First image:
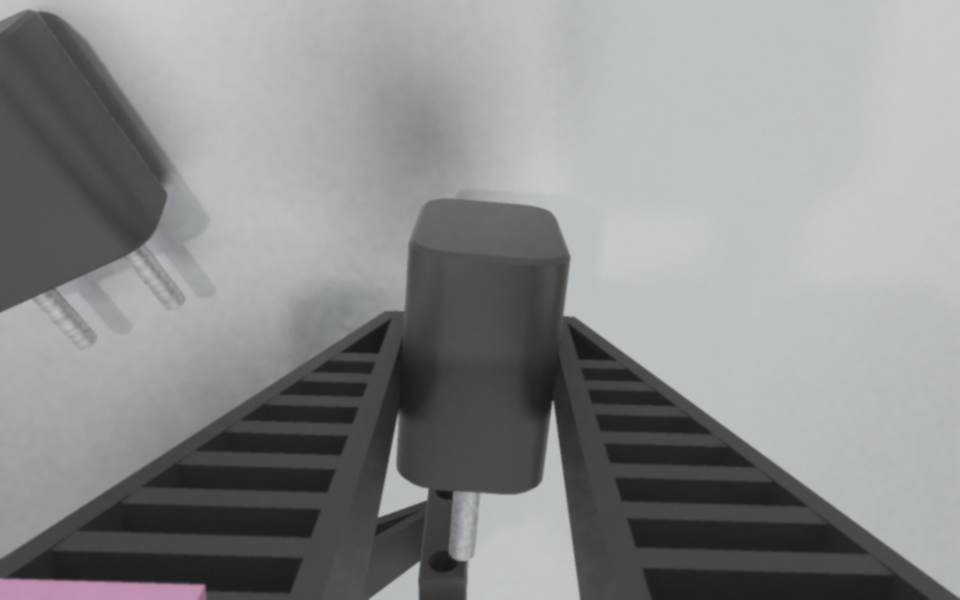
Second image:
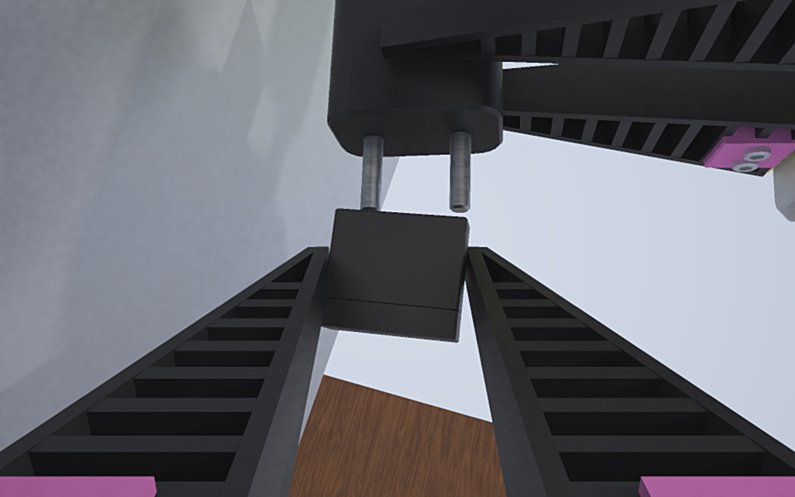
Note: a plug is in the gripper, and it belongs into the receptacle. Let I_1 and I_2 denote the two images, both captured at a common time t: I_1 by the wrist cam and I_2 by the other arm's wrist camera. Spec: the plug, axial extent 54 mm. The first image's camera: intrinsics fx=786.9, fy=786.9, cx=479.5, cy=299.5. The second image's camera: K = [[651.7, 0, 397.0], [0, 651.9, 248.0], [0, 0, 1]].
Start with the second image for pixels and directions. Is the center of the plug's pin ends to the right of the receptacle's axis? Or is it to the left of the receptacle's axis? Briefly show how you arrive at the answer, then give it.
Tip at [414, 211], receptacle at [403, 216]
Gap along the axis ≈ 2.1 mm
Pushed straight in, it lands at [413, 221]
Its miss has a component of 10.5 px to the right
Scale that way ≈ 4.83 px/mm
Offset = 10.5 / 4.83 = 2.2 mm
Final answer: Right
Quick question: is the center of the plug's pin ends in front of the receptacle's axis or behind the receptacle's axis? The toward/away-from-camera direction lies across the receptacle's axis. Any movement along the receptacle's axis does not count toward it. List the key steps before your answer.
The second image: tip at [414, 211], receptacle at [403, 216]
The first image: tip at [463, 521], receptacle at [446, 524]
Let g be the gap along the axis, d the offset away from the second image's camera, and s the offset to the right in the second image
s ≈ 2.2 mm
In the second image it looks 1.4 mm out along the axis: 0.97 g - 0.23 d = 1.4
In the first image it looks 3.0 mm across the axis (right is positive): 0.99 d + 0.14 s = 3.0
Solving: g = 2.1 mm, d = 2.7 mm
Final answer: Behind
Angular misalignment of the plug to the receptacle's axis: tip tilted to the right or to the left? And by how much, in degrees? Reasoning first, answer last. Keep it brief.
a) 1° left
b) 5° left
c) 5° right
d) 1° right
Tip at [414, 211]
30 mm back along its center line: [418, 83]
If it were straight, that would be at [429, 78]
The difference has a component of 10.7 px to the left
At about 4.54 px/mm, that's 10.7 / 4.54 = 2.4 mm
Its back end leans asin(2.4 / 30) = 5° that way, so its tip points to the right
Final answer: c
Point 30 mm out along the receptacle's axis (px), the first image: [446, 379]
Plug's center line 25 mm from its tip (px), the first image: [474, 394]
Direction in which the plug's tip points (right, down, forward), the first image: [-0.08, 0.94, 0.32]
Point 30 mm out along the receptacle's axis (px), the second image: [419, 81]
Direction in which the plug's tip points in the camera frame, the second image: [-0.03, 0.96, -0.26]
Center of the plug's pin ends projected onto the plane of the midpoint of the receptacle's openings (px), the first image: [462, 530]
